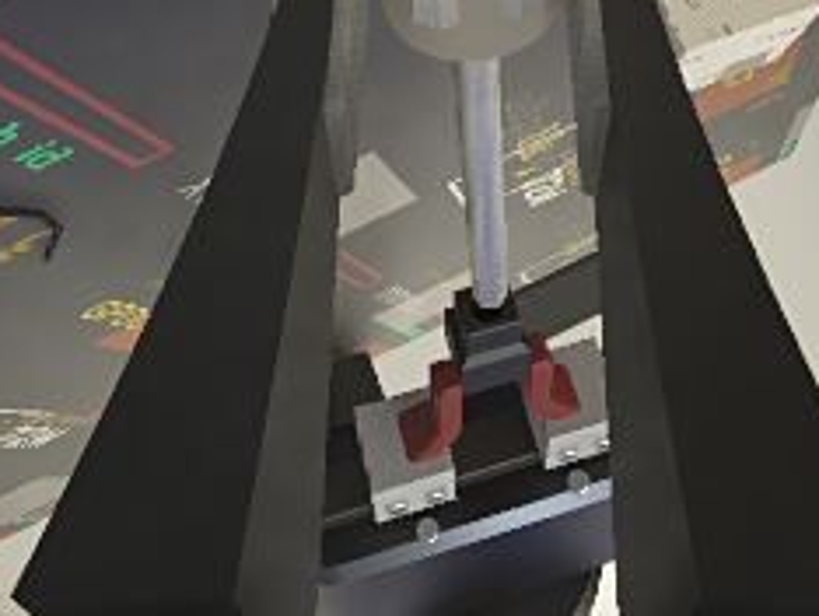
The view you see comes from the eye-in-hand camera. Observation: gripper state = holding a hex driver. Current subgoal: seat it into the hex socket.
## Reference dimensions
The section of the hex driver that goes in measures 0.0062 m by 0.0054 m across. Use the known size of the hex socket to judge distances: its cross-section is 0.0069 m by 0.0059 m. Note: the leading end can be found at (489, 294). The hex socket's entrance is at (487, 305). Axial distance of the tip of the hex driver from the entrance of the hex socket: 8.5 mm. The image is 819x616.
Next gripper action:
Tilt the hex driver's back end 3° right, pivoting on its leading end. Roll it 16° counterclockwise, as seen from its back end. Move the hex driver 1.9 mm to the far side. Then guide it straight in.
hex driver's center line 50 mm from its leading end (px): (479, 129)
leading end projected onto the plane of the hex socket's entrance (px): (489, 315)
